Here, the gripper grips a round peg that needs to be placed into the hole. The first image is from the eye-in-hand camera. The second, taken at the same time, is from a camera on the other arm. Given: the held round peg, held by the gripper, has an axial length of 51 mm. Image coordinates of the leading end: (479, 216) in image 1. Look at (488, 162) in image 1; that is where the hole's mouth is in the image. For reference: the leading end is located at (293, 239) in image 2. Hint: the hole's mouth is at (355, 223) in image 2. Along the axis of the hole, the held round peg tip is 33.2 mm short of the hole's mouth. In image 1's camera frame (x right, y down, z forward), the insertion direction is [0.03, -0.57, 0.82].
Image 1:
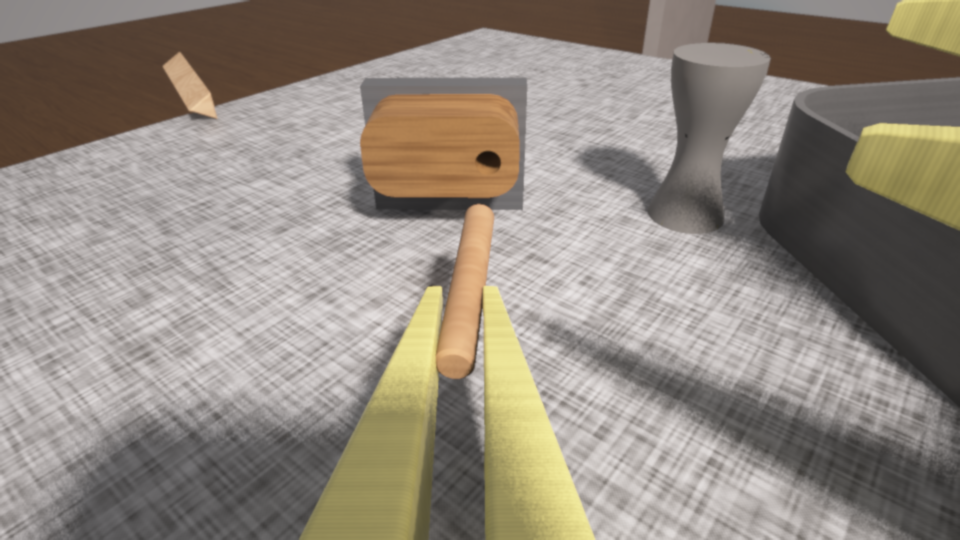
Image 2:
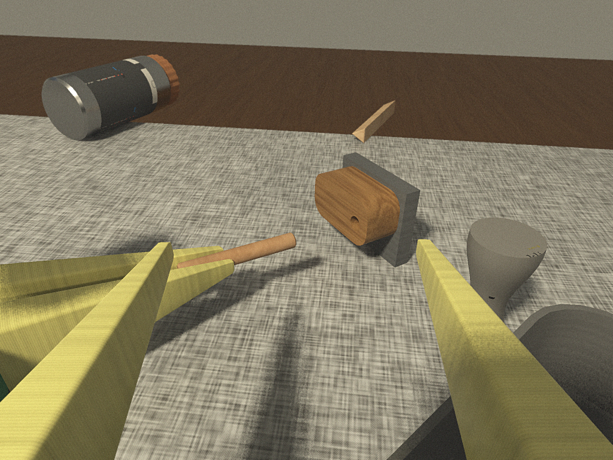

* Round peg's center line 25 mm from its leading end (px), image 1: (469, 276)
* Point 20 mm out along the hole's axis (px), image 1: (486, 194)
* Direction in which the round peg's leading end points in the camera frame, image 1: [0.09, -0.58, 0.81]
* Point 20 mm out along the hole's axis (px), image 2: (319, 235)
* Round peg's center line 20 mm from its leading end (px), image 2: (251, 251)
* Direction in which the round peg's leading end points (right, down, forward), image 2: [0.89, -0.24, 0.40]
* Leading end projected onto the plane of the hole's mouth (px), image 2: (353, 220)
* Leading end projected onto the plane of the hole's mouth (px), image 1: (483, 159)
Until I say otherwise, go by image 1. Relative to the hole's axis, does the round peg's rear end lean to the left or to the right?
Left
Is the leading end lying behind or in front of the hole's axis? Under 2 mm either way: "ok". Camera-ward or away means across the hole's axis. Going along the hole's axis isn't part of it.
ok
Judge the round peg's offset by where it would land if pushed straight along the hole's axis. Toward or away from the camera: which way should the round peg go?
Away from the camera
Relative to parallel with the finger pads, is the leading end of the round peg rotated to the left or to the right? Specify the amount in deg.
5 degrees right
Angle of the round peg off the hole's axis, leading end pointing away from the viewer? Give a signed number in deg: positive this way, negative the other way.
-1
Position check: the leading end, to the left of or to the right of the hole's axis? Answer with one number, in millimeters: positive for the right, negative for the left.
-1.4
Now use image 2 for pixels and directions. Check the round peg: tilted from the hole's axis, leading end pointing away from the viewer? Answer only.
No
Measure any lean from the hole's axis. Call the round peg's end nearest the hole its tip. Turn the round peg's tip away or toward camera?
away
